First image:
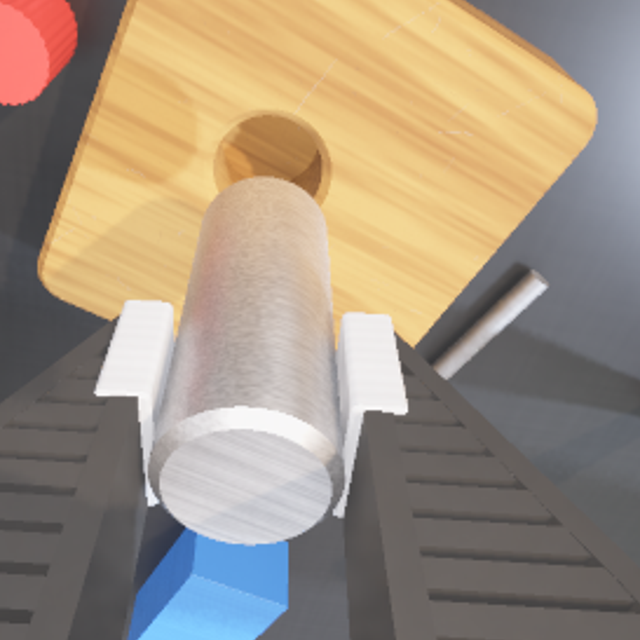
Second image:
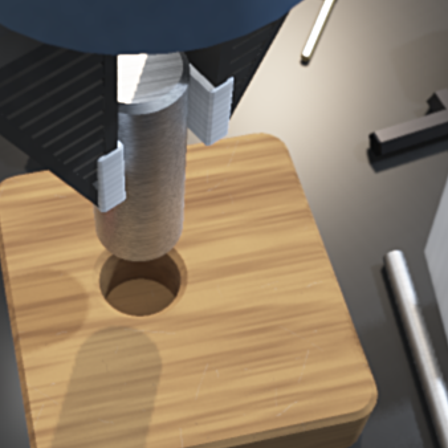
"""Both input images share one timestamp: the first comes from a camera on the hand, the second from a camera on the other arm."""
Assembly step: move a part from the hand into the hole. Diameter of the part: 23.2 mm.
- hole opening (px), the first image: x=267, y=175
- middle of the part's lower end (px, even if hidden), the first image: x=263, y=233
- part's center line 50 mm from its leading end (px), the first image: x=250, y=415
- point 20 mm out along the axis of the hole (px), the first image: x=264, y=217
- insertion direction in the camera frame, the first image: [0.05, -0.66, 0.75]
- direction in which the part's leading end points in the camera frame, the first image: [0.05, -0.66, 0.75]
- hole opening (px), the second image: x=139, y=276
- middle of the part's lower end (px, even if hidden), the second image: x=139, y=226
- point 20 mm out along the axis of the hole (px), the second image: x=138, y=240
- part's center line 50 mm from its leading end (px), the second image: x=136, y=105
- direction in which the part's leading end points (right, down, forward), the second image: [0.02, 0.54, 0.84]
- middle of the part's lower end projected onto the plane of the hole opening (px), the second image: x=140, y=276
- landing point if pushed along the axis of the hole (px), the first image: x=267, y=175
